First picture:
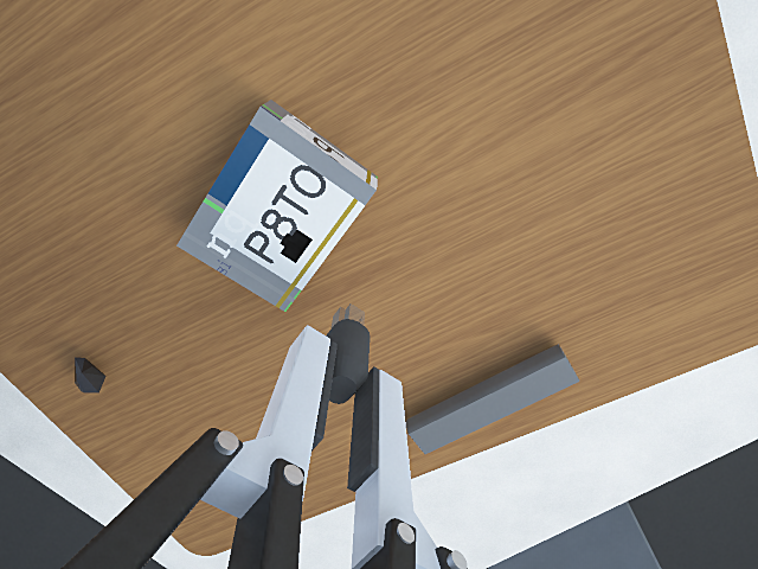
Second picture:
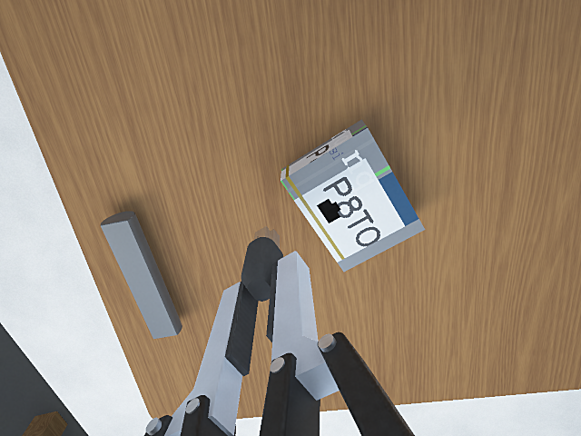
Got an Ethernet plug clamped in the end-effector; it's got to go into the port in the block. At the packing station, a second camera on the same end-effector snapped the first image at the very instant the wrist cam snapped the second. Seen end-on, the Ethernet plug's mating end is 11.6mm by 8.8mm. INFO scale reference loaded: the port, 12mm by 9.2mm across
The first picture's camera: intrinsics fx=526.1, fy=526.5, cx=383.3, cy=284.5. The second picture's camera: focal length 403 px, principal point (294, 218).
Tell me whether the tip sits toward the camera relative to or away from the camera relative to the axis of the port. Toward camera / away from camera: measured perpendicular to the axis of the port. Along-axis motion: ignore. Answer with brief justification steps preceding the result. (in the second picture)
The second picture: tip at (267, 237), port at (328, 211)
The first picture: tip at (349, 318), port at (296, 246)
Let g be the gap along the axis, d the offset away from the second picture's camera, and s the offset to the right in the second picture
s ≈ -30.4 mm
In the second picture it looks 7.6 mm out along the axis: 0.42 g + 0.89 d + 0.16 s = 7.6
In the first picture it looks 17.5 mm out along the axis: 0.41 g - 0.66 d - 0.63 s = 17.5
Solving: g = 10.5 mm, d = 9.0 mm
Final answer: away
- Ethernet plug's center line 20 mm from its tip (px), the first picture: (345, 347)
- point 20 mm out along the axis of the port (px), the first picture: (287, 268)
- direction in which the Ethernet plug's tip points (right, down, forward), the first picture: [0.01, -0.44, 0.90]
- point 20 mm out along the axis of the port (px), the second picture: (331, 229)
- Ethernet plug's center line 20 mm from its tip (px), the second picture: (264, 259)
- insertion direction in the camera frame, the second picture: [0.01, -0.43, 0.90]
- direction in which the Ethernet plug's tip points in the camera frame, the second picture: [0.01, -0.43, 0.90]
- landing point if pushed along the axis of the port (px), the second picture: (268, 228)
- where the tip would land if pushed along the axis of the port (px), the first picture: (350, 305)
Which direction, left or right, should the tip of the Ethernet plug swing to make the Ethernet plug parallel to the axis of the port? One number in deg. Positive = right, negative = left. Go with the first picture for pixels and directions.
0
